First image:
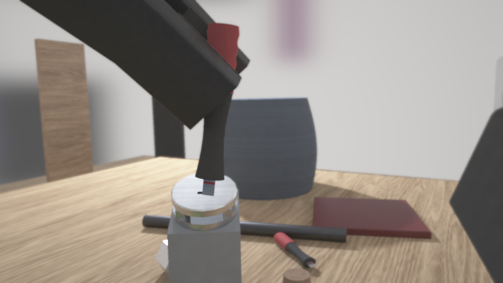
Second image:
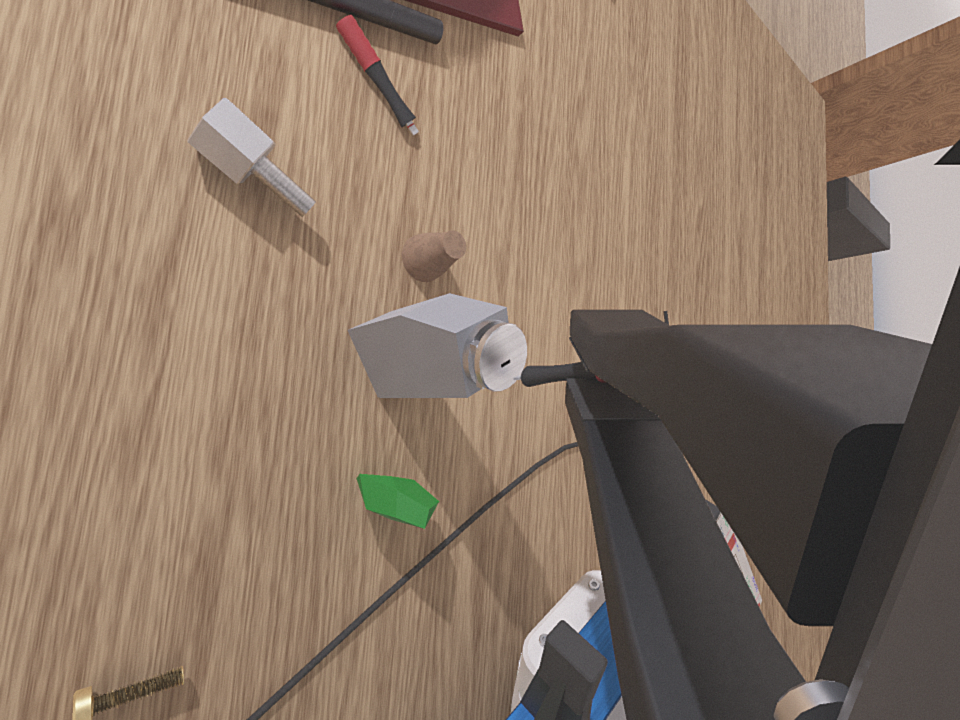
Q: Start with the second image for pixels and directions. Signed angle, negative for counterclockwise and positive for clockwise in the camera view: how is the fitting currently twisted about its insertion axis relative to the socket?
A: 10°
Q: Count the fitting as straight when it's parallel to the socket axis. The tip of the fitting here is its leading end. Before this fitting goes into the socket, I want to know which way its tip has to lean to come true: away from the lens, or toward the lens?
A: Toward the lens
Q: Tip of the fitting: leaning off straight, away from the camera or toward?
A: Away
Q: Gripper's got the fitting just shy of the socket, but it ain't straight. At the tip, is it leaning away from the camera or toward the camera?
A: Away
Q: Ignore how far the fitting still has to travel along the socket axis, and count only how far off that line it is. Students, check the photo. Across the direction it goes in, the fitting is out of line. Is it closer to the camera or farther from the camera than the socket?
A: Farther
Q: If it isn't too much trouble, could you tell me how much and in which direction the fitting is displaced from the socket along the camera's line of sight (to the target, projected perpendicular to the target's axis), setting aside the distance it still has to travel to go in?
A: 4.7 mm away from the camera
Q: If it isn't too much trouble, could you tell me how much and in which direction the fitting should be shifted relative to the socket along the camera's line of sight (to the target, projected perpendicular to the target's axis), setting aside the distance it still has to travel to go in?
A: 4.7 mm toward the camera
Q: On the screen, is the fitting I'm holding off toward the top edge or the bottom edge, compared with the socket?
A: bottom
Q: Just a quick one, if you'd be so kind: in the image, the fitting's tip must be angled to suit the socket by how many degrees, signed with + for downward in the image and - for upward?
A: -19°
